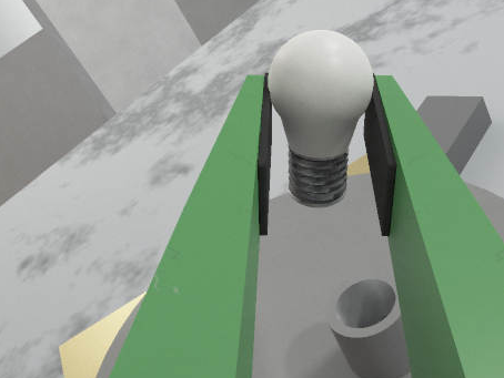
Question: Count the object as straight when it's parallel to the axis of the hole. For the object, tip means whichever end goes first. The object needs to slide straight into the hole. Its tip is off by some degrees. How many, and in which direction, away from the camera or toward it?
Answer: 5.0 degrees, away from the camera.
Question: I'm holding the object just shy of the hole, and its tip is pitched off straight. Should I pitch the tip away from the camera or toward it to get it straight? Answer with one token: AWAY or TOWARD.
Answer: TOWARD
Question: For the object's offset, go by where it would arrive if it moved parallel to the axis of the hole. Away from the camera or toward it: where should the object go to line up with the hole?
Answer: Toward it
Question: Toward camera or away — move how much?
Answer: 6 mm toward the camera.
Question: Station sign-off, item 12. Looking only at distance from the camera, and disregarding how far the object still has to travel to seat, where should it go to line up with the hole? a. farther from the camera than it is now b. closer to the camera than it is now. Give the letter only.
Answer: b
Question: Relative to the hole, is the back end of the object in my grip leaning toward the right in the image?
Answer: Yes
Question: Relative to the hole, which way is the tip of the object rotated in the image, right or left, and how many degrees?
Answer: Left, 20.6 degrees
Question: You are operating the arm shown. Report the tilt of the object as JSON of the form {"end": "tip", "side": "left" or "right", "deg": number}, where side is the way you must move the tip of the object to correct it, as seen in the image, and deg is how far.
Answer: {"end": "tip", "side": "right", "deg": 20.6}
